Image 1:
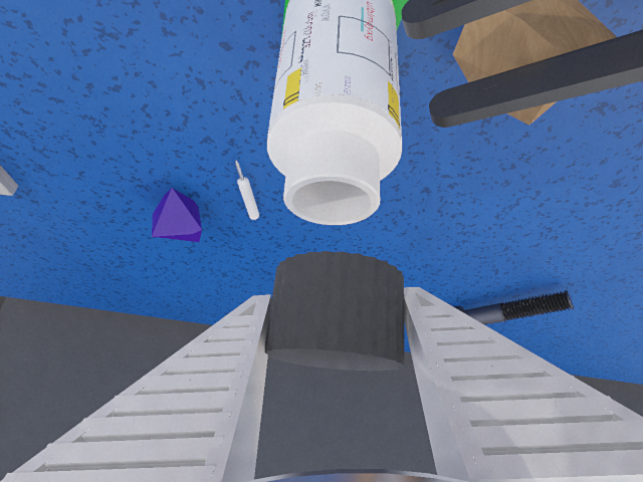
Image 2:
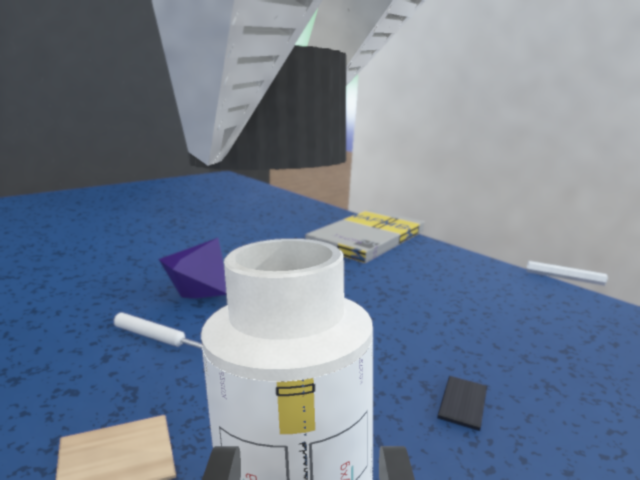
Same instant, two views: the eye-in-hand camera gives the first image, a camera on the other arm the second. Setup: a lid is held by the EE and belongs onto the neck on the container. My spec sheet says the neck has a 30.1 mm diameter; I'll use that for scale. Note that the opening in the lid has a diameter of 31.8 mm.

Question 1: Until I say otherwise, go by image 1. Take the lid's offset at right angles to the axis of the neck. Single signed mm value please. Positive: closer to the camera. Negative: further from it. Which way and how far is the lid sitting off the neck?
-1

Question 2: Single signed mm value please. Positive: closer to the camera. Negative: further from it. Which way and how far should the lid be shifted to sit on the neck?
1
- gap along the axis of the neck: 24 mm

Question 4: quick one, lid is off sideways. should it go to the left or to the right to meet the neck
to the left
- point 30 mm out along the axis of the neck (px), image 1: (327,295)
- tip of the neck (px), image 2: (284,254)
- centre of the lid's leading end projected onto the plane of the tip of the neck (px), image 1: (341,205)
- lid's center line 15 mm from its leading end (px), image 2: (266,95)
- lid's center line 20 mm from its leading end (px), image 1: (334,347)
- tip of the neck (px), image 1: (331,203)
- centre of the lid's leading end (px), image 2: (268,161)
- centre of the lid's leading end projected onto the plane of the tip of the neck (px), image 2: (274,258)
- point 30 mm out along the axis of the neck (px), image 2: (277,134)
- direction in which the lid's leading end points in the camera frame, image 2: [0.01, 0.97, 0.25]
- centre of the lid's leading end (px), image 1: (339,276)

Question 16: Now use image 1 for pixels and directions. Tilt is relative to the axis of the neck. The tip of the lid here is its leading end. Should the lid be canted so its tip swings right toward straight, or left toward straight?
Left

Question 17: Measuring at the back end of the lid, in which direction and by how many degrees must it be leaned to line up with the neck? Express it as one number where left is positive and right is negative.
-2°
